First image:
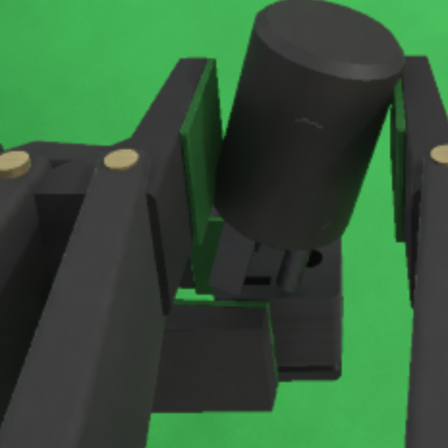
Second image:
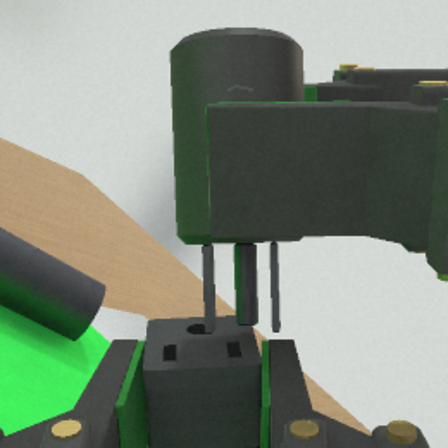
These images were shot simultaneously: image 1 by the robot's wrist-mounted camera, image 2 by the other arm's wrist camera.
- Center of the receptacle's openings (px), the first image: [281, 258]
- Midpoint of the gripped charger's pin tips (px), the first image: [259, 275]
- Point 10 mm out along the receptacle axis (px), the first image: [278, 219]
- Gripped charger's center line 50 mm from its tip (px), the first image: [324, 57]
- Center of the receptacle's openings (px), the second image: [201, 340]
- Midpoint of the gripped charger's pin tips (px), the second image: [245, 328]
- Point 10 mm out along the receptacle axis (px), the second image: [199, 294]
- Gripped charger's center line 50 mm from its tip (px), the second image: [237, 75]
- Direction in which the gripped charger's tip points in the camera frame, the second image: [0.03, 1.00, 0.06]
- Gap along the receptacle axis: 3.7 mm
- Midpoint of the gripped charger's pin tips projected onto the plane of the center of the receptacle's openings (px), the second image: [245, 345]
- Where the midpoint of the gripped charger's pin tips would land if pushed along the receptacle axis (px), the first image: [260, 289]
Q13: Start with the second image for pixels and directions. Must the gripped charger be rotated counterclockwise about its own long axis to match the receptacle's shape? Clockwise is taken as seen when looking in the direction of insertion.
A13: Yes
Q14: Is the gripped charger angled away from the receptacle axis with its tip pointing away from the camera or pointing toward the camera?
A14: Toward
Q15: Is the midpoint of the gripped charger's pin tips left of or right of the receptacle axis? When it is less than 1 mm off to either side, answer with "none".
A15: Right
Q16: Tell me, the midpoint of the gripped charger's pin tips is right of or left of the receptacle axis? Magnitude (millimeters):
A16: Right, 9.1 mm
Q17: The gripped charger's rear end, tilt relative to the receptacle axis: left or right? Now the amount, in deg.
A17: Left, 1°
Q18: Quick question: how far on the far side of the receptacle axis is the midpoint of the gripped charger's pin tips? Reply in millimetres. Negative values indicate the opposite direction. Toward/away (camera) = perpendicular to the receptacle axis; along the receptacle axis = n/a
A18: -2.8
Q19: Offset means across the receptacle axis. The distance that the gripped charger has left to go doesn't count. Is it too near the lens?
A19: Yes
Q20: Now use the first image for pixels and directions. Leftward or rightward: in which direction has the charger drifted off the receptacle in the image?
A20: Leftward
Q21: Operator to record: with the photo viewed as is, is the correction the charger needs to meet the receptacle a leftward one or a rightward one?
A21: Rightward
